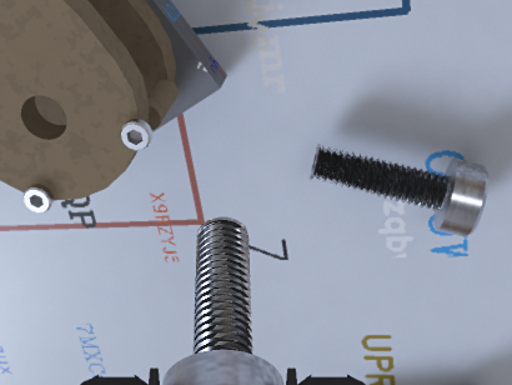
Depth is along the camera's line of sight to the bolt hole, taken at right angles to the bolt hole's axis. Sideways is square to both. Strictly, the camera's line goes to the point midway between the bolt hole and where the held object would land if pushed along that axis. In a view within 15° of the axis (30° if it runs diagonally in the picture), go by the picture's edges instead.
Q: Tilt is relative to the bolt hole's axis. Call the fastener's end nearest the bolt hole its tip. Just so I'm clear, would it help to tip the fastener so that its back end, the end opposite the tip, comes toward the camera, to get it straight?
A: Yes
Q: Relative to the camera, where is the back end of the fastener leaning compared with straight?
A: Away from the camera
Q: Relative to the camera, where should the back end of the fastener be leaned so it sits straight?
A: Toward the camera
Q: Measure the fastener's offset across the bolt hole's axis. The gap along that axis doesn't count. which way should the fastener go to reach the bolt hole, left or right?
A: left
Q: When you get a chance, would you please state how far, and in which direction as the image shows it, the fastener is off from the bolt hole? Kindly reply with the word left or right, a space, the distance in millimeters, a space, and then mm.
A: right 35 mm
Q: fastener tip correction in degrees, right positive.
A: 15
